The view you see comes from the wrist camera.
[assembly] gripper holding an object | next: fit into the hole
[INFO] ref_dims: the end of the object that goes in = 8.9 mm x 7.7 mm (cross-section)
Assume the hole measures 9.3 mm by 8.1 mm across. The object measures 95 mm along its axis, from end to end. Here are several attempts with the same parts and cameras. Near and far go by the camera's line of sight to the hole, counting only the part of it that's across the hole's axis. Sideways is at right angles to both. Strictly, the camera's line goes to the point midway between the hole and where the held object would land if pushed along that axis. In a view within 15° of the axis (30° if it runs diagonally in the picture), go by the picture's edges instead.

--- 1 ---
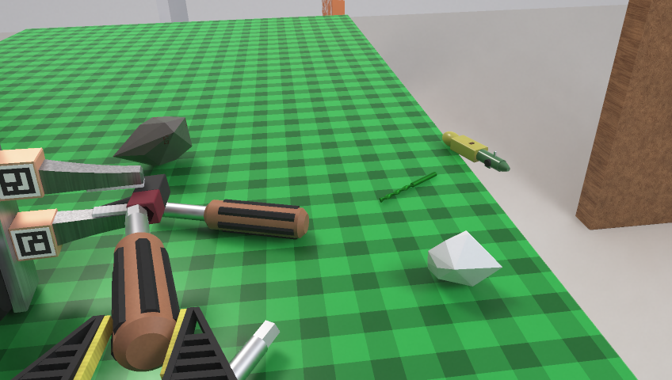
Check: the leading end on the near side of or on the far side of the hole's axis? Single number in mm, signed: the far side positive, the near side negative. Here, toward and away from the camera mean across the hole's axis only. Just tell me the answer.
-2.2
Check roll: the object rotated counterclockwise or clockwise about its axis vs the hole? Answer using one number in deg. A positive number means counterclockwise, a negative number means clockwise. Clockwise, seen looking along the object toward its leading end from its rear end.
+4
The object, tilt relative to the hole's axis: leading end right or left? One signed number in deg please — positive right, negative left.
-10
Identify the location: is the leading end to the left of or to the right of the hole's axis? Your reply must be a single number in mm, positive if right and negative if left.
-3.0

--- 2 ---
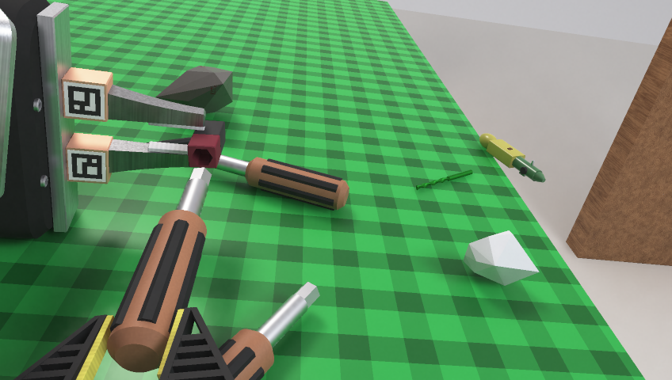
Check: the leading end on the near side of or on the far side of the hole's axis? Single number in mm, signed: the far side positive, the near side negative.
+3.4
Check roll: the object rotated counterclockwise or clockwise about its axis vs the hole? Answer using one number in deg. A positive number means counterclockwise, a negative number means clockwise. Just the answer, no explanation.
+9
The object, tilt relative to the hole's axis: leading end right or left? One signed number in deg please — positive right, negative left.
-1
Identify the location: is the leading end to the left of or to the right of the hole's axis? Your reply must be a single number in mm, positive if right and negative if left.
+2.5

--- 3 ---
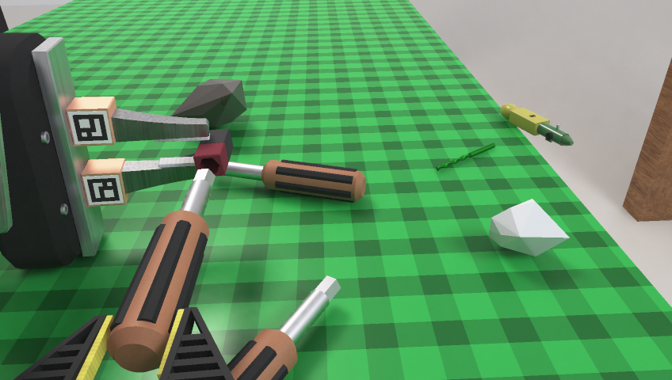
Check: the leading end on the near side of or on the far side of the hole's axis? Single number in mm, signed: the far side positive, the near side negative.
0.0
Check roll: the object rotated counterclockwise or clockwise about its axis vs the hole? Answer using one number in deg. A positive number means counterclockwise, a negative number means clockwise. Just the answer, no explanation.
0
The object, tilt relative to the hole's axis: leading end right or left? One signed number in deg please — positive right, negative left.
0
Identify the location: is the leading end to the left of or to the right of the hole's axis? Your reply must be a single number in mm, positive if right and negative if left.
0.0
